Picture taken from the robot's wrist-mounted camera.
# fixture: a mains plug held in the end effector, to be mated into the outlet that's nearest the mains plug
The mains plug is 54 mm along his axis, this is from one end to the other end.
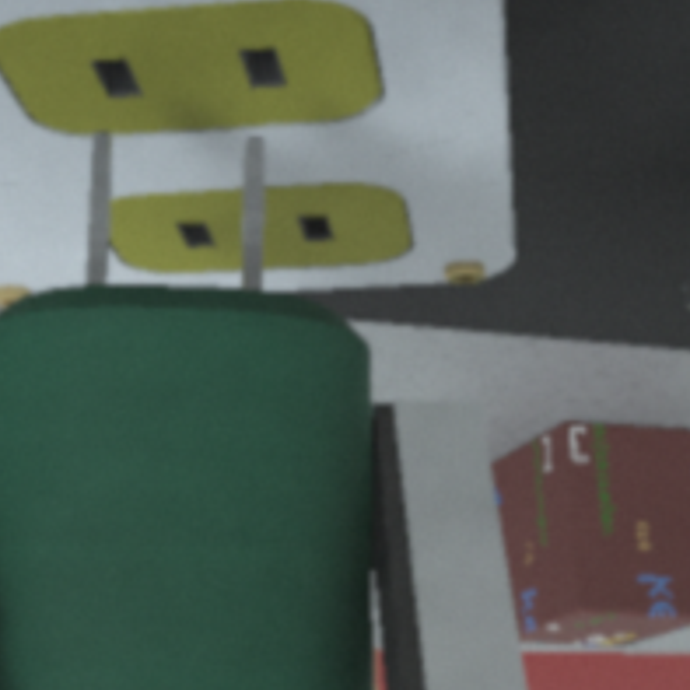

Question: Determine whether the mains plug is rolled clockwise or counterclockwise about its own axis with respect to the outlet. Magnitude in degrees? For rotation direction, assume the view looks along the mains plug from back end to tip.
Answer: 11° clockwise

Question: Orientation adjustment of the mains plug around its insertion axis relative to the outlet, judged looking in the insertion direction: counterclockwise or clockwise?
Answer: counterclockwise

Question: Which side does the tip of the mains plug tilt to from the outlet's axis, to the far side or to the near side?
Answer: near side

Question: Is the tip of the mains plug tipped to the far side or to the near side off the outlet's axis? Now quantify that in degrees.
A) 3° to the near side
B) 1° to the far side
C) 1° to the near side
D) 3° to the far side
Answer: A

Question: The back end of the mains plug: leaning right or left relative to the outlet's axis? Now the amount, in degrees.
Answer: 1° left

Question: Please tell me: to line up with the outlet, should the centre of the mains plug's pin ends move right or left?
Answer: right

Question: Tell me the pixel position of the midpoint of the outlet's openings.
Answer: [189, 73]

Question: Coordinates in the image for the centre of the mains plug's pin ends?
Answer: [178, 144]

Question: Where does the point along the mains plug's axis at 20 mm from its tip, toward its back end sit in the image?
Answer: [171, 379]

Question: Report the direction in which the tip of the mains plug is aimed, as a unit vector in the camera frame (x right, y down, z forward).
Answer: [0.03, -0.93, 0.36]

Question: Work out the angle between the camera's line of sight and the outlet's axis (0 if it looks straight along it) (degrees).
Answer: 66

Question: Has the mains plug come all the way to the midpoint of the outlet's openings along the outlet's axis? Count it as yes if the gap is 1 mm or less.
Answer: no

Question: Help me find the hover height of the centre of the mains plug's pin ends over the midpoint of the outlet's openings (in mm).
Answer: 7

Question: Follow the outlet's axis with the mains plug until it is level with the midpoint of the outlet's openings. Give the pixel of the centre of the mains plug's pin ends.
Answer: [178, 74]

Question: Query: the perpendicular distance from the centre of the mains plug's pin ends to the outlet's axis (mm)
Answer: 1
